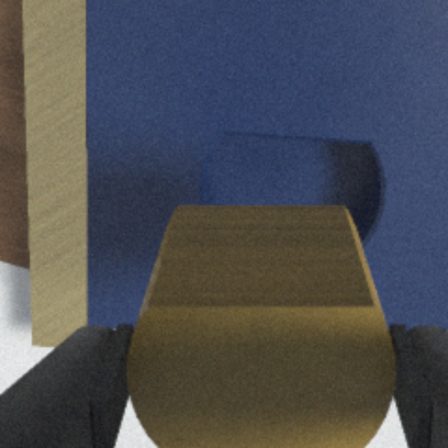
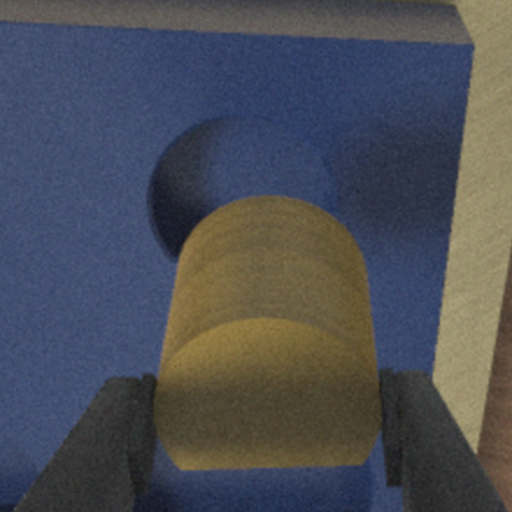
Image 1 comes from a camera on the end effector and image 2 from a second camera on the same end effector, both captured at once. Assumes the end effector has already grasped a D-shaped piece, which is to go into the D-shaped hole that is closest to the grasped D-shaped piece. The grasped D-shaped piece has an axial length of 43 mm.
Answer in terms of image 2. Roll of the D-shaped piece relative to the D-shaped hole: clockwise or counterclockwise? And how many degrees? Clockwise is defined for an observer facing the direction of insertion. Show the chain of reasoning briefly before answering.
Across its leading end, its midline runs from x=177, y=287 to x=367, y=283
Matched to the D-shaped hole, that would run from x=177, y=281 to x=367, y=288
So it's rolled about 4° counterclockwise
So: 4° counterclockwise
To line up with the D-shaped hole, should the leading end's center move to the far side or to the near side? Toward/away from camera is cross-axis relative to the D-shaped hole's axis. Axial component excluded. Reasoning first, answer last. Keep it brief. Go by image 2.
Image 2: leading end at x=273, y=285, D-shaped hole at x=244, y=210
Image 1: leading end at x=261, y=259, D-shaped hole at x=291, y=193
Let g be the gap along the axis, d the offset away from image 2's camera, and s the offset to the right in image 2
s ≈ 5.8 mm
In image 2 it looks 13.5 mm out along the axis: 0.42 g + 0.91 d - 0.03 s = 13.5
In image 1 it looks 11.8 mm out along the axis: 0.3 g - 0.95 d - 0.1 s = 11.8
Solving: g = 36.1 mm, d = -1.6 mm
So: far side
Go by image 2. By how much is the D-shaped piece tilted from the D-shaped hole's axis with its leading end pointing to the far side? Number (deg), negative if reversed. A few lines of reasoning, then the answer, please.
If it were straight, the D-shaped piece would be seen about 28° from end-on
It's seen about 29° from end-on
Its rear end leans 29 - 28 = 1° to the far side, so its leading end points to the near side
So: -1
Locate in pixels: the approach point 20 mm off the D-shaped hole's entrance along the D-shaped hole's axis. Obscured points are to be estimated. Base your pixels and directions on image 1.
x=292, y=223
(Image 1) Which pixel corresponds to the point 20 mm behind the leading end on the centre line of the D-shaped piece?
x=261, y=305
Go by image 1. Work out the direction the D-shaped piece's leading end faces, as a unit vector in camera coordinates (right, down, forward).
[0.00, -0.31, 0.95]
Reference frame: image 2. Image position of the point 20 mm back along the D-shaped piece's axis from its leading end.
x=271, y=341
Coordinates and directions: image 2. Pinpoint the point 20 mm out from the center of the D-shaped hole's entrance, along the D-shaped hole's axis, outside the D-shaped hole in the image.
x=243, y=252
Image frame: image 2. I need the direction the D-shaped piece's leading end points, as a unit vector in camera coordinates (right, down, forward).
[-0.06, -0.64, 0.77]
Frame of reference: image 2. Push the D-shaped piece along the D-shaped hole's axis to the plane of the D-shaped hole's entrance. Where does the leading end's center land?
x=271, y=204
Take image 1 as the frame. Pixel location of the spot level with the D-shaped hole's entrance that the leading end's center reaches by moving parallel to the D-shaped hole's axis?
x=265, y=198
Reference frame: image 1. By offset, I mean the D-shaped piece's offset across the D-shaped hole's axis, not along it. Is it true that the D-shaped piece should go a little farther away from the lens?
No
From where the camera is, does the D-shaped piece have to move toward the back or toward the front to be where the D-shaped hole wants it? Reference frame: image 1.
front
